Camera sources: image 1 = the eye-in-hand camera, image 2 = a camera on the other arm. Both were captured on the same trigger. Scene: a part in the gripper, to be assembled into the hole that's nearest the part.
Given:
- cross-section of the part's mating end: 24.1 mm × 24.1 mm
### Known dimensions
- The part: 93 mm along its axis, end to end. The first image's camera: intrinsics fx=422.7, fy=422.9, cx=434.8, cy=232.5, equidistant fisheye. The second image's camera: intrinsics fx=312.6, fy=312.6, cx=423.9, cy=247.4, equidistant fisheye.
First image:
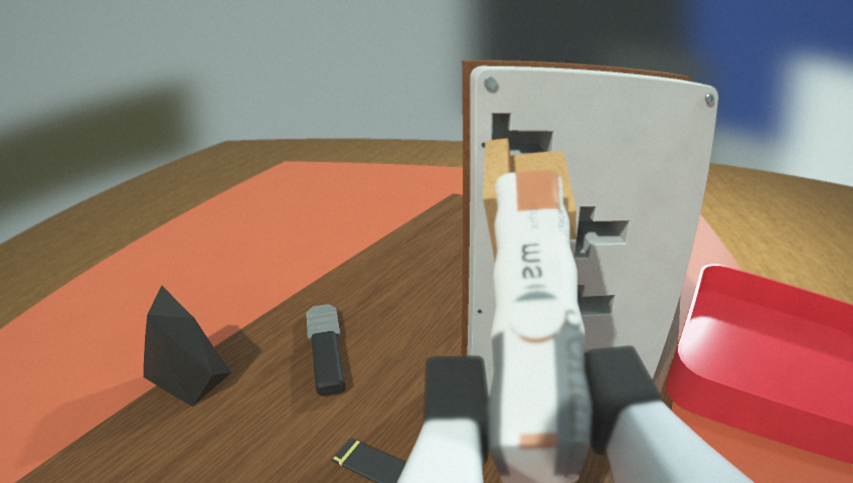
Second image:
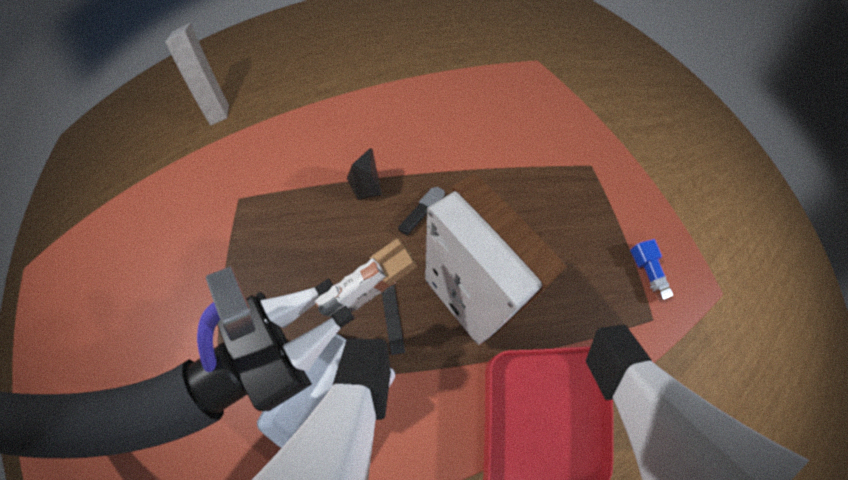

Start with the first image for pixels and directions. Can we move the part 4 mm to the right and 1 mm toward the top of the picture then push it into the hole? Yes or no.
No. Swing the part's rear end 6° to the right and 20° toward the top of the picture, pivoting on its leading end. Turn it 10° clockwise, as seen from its rear end. Then make that move, and slide it straight in.
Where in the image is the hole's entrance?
(522,144)
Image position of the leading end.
(527,166)
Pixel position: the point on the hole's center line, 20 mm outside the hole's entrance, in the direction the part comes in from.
(533,157)
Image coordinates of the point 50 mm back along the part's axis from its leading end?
(536,288)
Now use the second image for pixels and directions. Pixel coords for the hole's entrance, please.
(439,238)
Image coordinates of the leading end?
(409,253)
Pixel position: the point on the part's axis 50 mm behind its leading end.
(363,285)
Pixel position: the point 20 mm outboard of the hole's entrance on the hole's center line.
(421,250)
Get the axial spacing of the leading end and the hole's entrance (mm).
30 mm
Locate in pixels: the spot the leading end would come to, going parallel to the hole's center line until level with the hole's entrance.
(436,235)
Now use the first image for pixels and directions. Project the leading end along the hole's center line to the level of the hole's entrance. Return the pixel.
(512,146)
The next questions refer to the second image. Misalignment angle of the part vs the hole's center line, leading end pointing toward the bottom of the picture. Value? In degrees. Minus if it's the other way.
-1
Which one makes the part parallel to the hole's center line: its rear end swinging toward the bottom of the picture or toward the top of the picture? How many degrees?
up, 1°
